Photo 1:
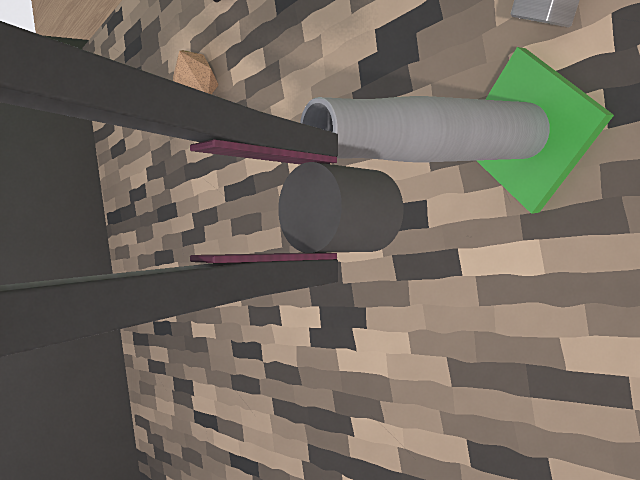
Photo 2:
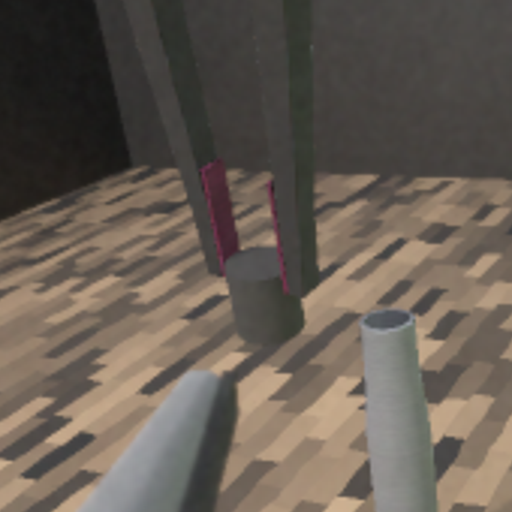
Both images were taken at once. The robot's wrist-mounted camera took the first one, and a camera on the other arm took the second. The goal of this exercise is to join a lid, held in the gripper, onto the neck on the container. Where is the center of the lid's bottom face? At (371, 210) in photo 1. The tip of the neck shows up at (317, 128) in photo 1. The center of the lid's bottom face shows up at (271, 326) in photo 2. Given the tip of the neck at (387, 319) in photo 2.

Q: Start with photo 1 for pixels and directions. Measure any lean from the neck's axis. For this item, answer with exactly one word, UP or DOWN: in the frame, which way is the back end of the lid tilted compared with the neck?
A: UP

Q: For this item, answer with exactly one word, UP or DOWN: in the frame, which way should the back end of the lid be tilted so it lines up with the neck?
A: DOWN

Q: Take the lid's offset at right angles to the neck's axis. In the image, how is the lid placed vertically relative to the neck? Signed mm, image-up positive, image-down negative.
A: -26.7 mm

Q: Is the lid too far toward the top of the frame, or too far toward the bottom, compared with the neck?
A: Too far toward the bottom

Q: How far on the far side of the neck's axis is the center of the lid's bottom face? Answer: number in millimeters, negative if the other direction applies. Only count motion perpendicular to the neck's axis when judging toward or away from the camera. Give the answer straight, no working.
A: -33.1

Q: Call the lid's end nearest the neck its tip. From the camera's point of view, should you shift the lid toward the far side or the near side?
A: The far side

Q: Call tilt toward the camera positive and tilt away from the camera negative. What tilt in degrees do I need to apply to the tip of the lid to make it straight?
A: +7°

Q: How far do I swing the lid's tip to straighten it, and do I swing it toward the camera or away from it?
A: 7°, toward the camera
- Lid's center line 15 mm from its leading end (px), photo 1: (336, 209)
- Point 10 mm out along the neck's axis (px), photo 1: (293, 128)
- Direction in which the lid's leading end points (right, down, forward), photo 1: [0.71, 0.00, 0.71]
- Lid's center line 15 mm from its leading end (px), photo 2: (264, 290)
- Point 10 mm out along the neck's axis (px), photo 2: (384, 294)
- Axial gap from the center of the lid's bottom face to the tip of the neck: 6.5 mm
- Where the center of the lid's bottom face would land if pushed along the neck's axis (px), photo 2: (273, 342)
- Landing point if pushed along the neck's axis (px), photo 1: (386, 209)
